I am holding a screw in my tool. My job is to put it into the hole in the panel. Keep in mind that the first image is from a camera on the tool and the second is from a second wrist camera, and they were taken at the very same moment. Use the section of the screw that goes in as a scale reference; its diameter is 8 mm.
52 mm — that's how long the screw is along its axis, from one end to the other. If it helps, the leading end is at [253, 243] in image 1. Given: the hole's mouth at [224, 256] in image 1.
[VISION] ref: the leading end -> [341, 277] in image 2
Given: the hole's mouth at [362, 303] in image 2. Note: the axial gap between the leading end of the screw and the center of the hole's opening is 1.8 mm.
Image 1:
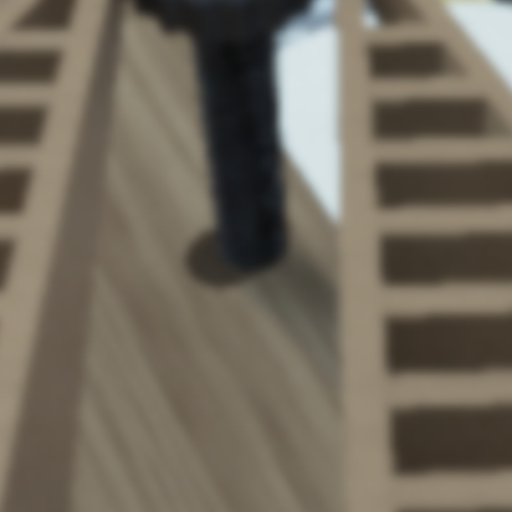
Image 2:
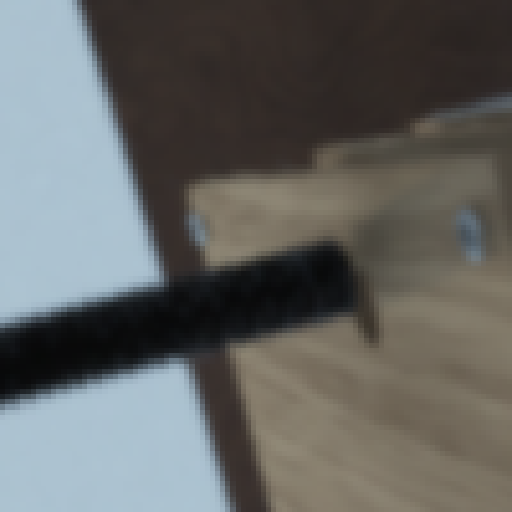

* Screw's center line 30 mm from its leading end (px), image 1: [237, 74]
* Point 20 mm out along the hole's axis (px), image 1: [194, 137]
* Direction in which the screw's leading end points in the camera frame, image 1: [0.00, 0.65, 0.76]
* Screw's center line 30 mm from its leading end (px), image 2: [36, 357]
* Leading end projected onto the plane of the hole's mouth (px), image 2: [358, 271]
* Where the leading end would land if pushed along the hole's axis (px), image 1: [255, 253]
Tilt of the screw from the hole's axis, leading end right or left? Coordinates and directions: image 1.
Left
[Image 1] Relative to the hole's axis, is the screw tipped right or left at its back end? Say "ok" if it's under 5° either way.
ok
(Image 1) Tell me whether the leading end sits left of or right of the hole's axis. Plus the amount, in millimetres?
Right, 3 mm
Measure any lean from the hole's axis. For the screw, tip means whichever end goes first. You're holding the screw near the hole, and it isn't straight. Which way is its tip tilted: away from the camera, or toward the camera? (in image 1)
away
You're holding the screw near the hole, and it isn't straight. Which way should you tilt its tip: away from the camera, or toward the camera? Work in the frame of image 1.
toward
